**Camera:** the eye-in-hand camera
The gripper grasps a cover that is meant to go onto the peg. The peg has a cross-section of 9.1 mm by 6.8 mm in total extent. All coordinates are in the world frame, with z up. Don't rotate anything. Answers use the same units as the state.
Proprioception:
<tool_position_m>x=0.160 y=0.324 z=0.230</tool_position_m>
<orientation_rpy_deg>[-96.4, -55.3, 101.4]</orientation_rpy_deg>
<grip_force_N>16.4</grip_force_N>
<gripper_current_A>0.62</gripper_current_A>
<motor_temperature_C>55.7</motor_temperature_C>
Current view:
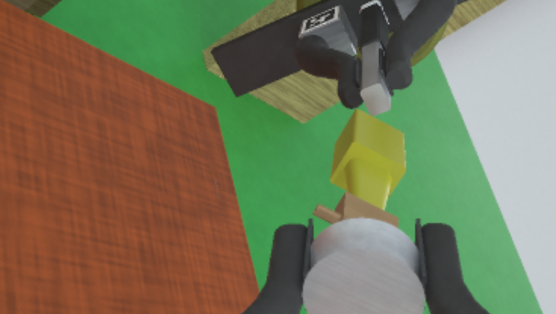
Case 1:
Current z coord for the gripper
0.230
